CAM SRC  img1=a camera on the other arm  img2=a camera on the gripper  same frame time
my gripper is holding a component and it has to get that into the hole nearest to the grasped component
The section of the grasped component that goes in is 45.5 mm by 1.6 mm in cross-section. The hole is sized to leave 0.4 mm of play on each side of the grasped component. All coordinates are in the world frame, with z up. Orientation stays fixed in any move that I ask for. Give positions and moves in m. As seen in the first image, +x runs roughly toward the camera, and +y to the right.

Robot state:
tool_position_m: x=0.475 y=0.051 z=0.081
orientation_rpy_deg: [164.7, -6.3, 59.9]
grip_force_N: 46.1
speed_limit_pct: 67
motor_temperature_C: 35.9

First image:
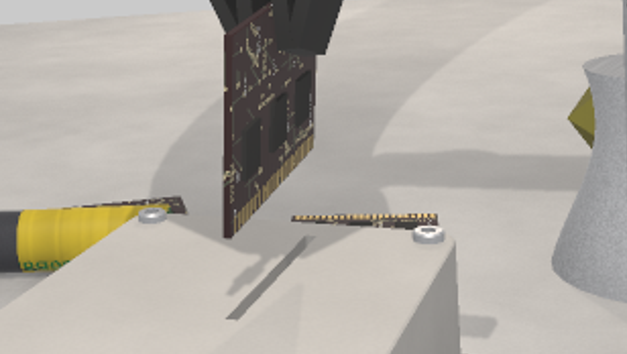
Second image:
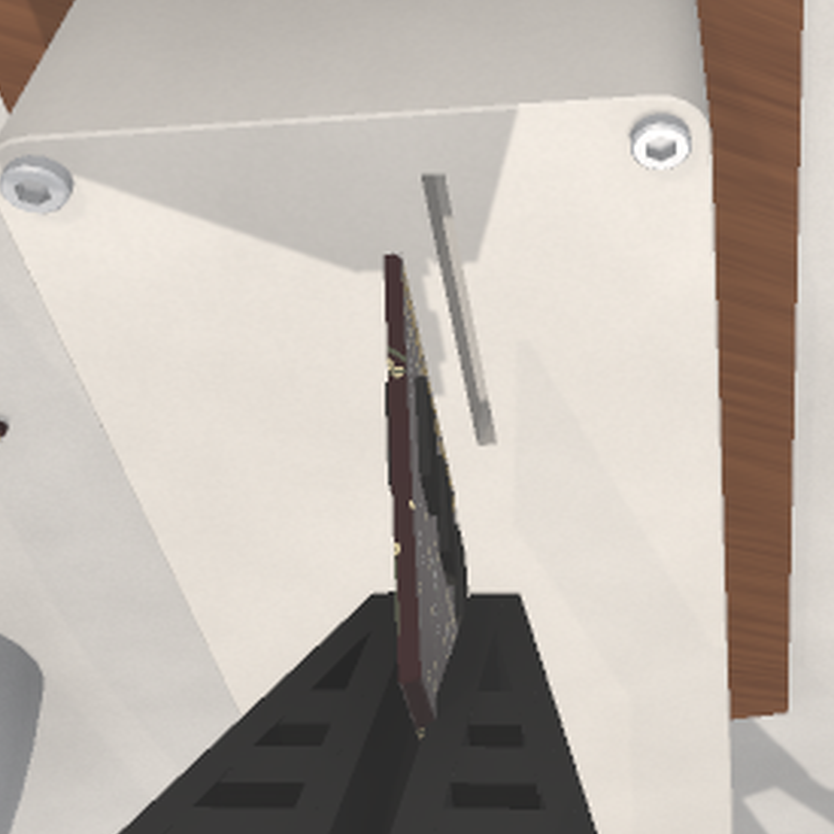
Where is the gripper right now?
x=0.475 y=0.051 z=0.081

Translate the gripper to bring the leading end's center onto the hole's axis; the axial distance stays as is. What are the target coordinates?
x=0.482 y=0.050 z=0.081
